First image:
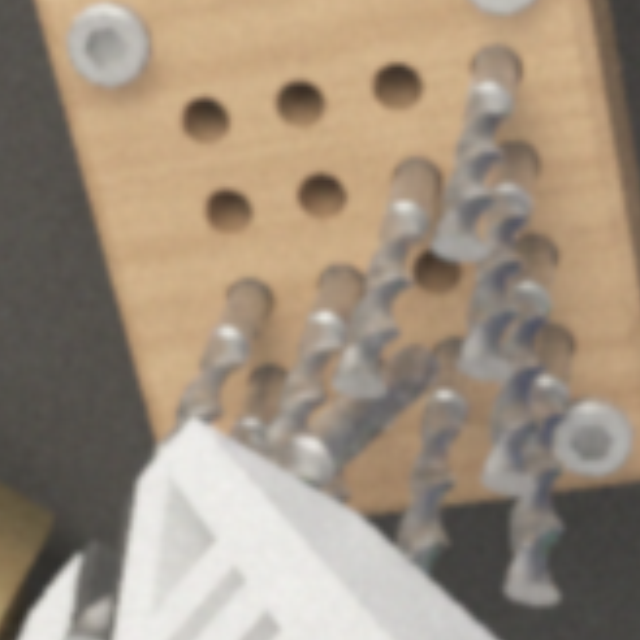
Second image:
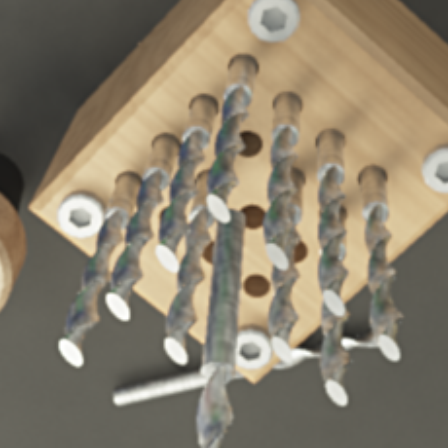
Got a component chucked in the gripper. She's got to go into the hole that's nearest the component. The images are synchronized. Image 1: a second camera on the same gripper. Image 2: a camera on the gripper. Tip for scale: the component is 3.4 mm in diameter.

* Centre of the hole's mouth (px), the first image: (436,271)
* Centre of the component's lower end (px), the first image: (418,365)
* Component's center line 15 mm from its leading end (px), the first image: (345,430)
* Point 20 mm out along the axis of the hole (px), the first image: (412,379)
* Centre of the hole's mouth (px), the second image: (248,144)
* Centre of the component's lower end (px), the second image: (231,217)
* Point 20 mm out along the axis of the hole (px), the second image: (237,219)
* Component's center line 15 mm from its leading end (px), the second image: (222,318)
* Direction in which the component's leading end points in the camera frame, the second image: [0.03, -0.58, 0.81]
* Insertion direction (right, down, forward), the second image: [0.04, -0.36, 0.93]
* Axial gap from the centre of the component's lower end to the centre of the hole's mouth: 19 mm
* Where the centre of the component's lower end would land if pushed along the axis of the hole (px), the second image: (242,144)
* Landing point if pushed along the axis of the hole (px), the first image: (441,263)
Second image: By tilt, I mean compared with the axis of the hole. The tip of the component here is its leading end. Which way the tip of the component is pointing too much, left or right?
It points too much to the left.
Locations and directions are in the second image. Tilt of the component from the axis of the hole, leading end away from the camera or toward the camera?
Toward
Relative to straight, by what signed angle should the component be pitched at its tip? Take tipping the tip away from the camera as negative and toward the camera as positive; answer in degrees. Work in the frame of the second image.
-15°
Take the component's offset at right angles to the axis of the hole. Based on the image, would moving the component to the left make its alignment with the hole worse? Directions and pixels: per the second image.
Yes
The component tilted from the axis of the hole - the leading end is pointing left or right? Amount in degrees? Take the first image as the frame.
14° right
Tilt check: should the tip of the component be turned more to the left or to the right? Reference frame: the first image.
left
